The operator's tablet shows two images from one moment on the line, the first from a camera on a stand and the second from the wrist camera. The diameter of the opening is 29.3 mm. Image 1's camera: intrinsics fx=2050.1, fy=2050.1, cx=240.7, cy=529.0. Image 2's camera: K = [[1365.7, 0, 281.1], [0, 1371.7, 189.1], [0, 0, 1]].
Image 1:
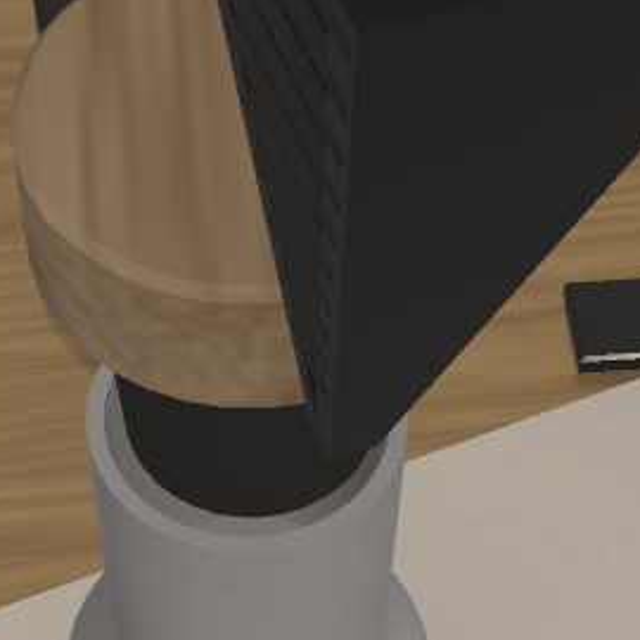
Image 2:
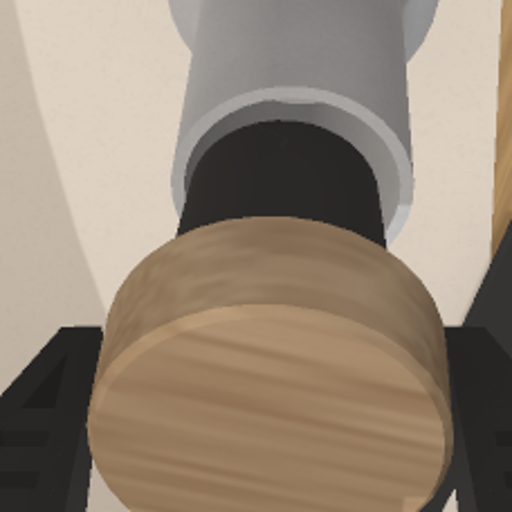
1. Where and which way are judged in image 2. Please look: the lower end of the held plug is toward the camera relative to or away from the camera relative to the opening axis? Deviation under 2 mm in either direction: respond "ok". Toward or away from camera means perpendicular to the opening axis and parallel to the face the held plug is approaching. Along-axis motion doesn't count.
ok

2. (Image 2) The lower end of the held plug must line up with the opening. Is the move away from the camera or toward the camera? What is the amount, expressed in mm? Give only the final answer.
toward, 0.1 mm

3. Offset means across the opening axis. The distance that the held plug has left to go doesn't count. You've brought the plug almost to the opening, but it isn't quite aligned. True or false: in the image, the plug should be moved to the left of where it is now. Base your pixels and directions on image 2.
False

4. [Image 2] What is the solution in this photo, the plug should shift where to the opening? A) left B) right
B

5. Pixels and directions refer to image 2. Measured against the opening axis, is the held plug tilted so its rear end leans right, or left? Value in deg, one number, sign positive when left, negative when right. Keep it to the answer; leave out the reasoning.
0
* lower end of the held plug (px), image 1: (250,409)
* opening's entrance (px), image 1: (247,414)
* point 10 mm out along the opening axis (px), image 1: (246,356)
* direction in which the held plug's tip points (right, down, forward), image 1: [0.01, 0.51, 0.86]
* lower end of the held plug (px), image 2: (284,199)
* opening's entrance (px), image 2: (292,189)
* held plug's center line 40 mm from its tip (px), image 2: (271,418)
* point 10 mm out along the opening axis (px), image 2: (289,236)
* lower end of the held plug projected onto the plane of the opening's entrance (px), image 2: (284,189)
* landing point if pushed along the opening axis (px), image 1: (250,421)

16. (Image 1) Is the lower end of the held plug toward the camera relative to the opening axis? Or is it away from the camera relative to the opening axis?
toward

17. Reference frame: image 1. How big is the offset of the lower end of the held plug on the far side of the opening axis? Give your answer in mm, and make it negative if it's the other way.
-0.9
